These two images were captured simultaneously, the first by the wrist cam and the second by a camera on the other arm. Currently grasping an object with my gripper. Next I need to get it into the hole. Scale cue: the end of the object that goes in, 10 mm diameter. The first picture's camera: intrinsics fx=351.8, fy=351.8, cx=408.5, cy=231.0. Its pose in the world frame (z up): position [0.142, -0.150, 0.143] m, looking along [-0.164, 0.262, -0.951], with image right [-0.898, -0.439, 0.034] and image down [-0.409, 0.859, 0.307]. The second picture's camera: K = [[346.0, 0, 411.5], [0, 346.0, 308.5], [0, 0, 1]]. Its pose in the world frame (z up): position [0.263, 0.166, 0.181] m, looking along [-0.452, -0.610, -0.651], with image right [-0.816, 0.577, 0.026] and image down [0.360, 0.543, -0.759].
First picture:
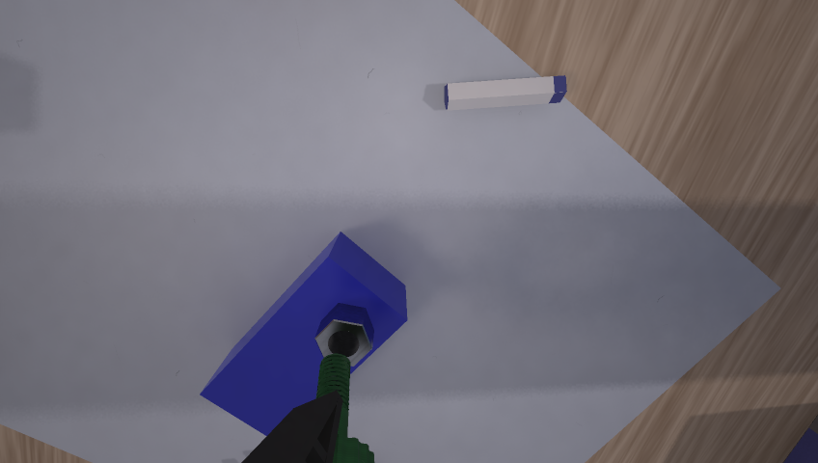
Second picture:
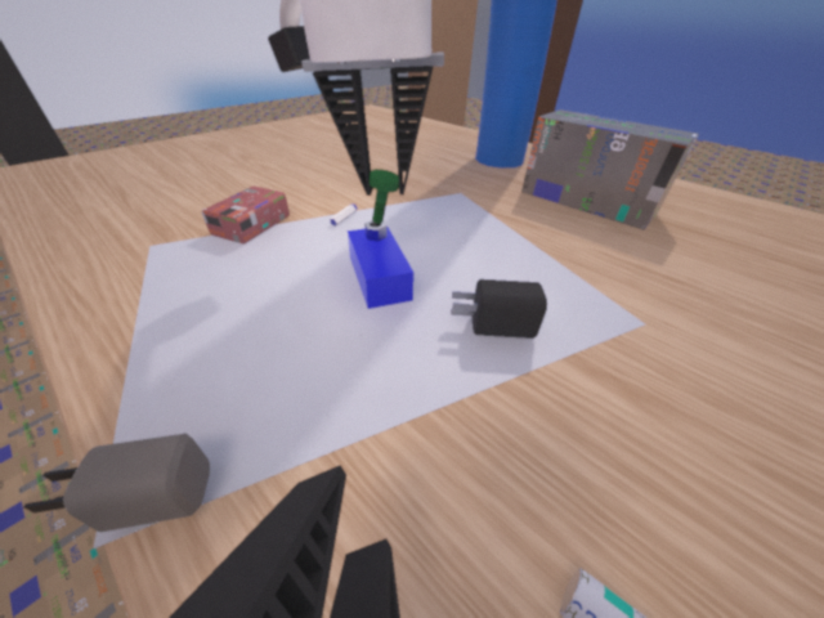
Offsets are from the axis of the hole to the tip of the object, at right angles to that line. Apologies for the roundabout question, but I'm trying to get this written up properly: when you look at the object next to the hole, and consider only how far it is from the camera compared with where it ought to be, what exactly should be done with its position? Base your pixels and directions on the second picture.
Move it farther from the camera
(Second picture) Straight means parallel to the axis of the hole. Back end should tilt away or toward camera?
away
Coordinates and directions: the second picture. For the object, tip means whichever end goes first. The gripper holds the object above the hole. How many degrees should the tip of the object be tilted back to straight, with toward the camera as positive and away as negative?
+2°
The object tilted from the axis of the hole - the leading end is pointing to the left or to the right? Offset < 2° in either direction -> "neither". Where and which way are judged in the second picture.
Left
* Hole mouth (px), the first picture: [343, 344]
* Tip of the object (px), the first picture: [335, 363]
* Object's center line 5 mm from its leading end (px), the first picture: [334, 376]
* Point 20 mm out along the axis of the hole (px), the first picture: [333, 386]
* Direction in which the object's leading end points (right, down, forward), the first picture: [-0.11, -0.48, 0.87]
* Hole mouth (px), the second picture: [375, 224]
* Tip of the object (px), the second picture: [377, 220]
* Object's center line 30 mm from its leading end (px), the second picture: [383, 187]
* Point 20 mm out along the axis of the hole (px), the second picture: [374, 202]
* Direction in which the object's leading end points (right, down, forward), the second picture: [-0.23, 0.73, 0.65]
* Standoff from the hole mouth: 5.2 mm
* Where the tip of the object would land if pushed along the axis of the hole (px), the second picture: [377, 226]
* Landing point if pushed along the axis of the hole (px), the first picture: [338, 353]
